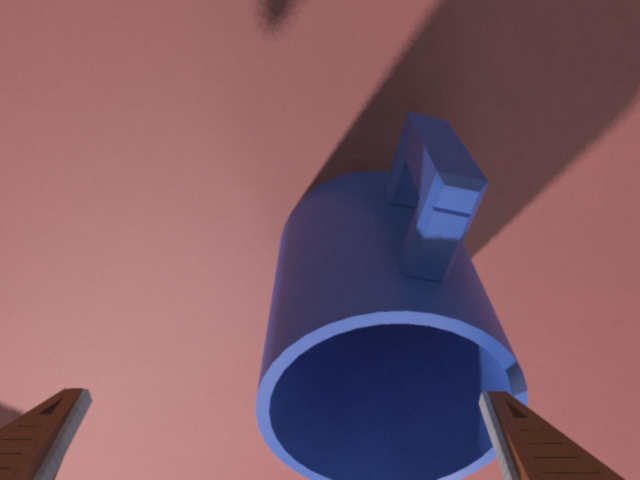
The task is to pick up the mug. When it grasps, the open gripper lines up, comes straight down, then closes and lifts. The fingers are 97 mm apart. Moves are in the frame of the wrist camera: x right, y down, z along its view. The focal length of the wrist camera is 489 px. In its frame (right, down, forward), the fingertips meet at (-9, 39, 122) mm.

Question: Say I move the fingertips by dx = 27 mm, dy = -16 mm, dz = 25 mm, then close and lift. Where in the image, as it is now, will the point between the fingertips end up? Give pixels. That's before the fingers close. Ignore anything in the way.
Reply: (380, 315)

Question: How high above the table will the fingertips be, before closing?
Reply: 48 mm

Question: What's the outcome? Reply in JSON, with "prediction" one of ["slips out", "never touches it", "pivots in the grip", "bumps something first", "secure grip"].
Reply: {"prediction": "secure grip"}

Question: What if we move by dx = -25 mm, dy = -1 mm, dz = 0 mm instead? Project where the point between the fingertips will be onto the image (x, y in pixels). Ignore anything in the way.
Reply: (183, 390)

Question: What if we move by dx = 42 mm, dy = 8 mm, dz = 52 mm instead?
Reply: (413, 371)
